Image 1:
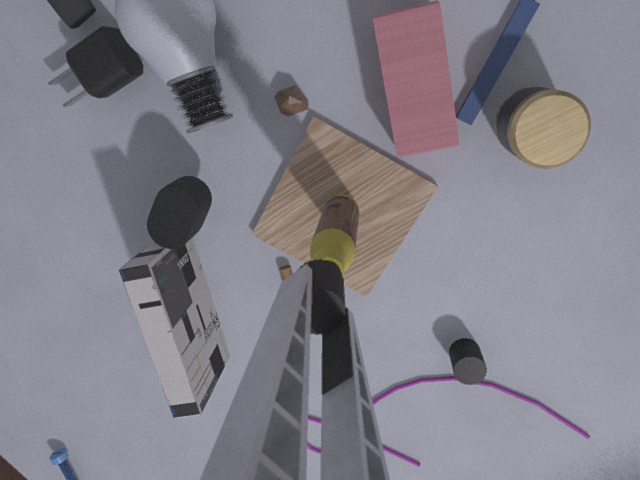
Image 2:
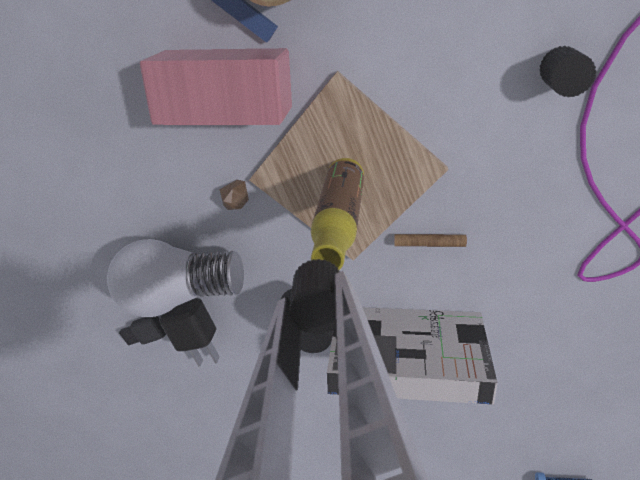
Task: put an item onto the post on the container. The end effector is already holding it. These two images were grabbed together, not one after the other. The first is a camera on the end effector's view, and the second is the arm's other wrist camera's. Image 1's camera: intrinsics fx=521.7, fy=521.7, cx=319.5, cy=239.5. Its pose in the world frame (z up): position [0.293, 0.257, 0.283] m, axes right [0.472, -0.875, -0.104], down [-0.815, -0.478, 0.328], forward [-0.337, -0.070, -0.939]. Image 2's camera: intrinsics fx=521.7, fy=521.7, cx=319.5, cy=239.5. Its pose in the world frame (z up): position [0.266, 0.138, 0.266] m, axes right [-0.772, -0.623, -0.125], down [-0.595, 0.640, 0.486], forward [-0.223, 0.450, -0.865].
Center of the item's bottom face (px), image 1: [318, 281]
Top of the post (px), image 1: [327, 272]
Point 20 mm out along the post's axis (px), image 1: [322, 294]
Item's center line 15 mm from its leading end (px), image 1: [318, 302]
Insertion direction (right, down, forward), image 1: [0.10, -0.33, 0.94]
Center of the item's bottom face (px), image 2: [317, 281]
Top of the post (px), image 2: [327, 259]
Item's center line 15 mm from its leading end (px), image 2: [317, 302]
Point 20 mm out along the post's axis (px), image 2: [321, 288]
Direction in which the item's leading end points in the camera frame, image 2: [0.01, -0.42, 0.91]
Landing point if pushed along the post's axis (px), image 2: [321, 263]
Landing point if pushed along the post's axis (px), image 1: [322, 268]
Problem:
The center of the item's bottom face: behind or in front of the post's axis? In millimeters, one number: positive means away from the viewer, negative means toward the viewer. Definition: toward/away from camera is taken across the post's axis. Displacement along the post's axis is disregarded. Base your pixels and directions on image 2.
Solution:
+2.0
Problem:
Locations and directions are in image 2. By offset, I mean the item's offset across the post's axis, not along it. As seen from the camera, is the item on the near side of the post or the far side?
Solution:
far
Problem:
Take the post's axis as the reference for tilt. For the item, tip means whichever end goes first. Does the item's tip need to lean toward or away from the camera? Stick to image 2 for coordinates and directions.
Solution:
It needs to lean toward the camera.
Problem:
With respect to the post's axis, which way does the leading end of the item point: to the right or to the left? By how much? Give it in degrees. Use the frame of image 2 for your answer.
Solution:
6° left
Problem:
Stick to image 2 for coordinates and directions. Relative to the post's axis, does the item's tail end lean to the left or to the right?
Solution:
Right
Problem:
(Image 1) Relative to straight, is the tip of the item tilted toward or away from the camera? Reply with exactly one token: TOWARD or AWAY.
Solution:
TOWARD
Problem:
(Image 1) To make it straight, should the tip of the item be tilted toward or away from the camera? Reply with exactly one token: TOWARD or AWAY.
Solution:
AWAY
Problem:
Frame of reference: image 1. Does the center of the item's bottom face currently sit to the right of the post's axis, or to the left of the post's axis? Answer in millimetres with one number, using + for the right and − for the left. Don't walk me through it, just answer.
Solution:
-2.3
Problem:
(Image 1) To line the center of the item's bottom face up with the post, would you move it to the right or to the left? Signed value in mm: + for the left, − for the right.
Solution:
-2.3
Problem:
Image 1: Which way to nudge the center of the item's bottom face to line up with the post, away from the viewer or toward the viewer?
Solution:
Away
